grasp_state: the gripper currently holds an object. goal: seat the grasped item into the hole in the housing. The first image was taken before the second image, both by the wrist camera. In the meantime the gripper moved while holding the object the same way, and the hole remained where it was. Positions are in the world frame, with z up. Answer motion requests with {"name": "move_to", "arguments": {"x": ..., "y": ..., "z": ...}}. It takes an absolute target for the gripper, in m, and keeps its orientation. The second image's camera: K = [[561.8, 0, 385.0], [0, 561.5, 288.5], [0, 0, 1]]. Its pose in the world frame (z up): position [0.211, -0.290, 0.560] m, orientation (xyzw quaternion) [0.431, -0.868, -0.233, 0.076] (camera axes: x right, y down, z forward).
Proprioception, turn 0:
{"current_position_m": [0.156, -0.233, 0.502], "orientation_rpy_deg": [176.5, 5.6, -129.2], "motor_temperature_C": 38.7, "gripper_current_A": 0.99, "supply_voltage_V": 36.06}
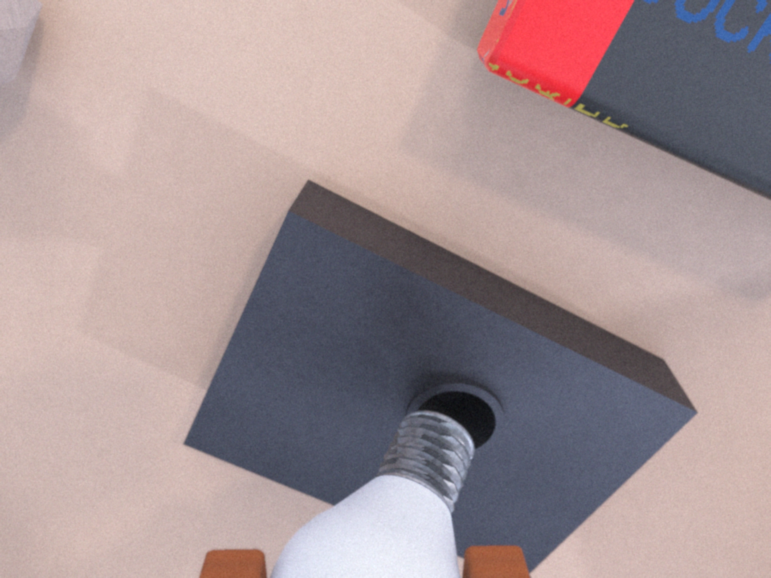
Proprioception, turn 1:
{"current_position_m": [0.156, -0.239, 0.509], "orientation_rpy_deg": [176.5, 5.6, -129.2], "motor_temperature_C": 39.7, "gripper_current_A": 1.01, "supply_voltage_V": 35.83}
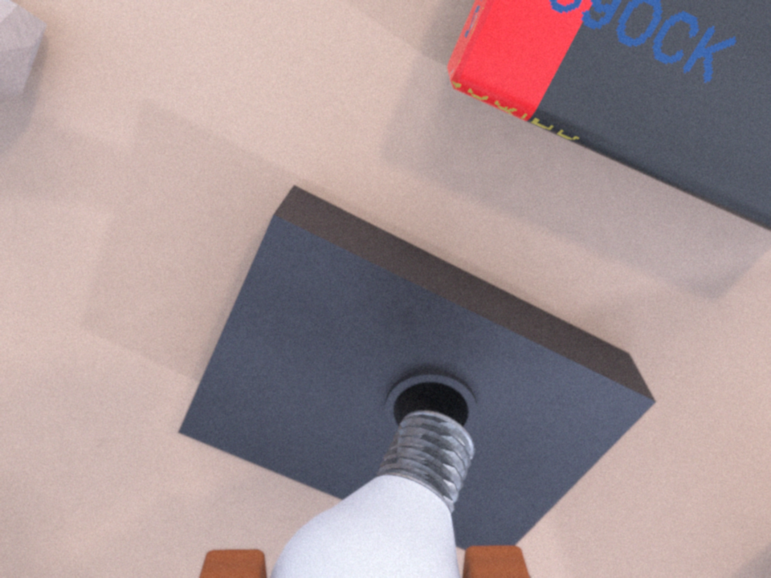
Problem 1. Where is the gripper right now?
[0.156, -0.239, 0.509]
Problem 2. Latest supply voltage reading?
35.83 V
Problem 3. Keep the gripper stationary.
{"name": "move_to", "arguments": {"x": 0.156, "y": -0.239, "z": 0.509}}
